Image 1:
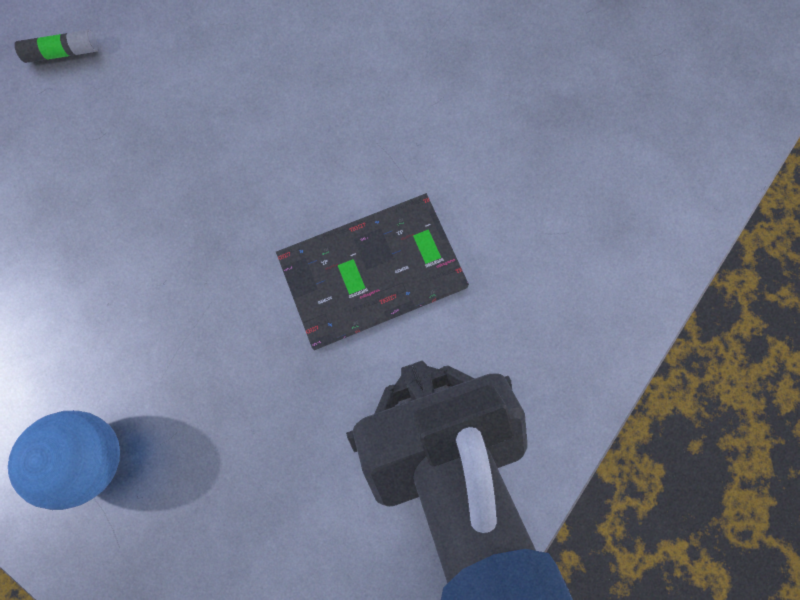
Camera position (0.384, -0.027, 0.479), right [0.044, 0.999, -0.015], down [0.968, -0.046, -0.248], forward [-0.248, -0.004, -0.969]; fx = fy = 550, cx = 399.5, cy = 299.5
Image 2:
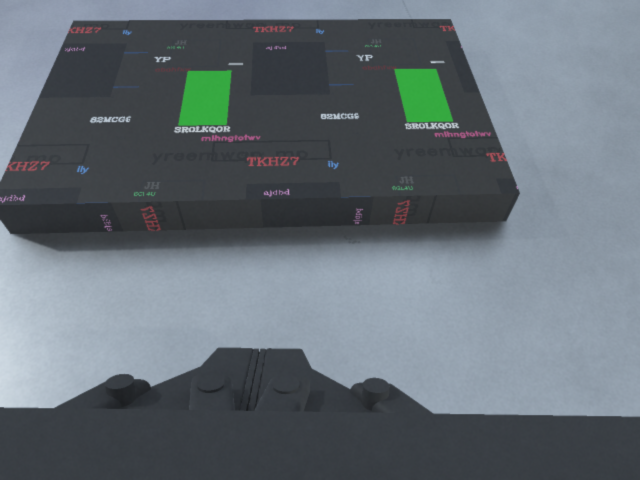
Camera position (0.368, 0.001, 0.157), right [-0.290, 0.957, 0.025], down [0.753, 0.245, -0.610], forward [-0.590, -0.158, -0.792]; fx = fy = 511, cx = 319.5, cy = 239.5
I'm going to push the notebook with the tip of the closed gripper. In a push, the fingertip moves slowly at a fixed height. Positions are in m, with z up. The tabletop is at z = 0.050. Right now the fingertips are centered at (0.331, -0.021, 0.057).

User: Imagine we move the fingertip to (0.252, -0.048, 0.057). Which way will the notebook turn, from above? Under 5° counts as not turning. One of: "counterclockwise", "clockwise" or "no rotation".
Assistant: no rotation

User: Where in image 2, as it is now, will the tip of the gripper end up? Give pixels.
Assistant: (268, 111)
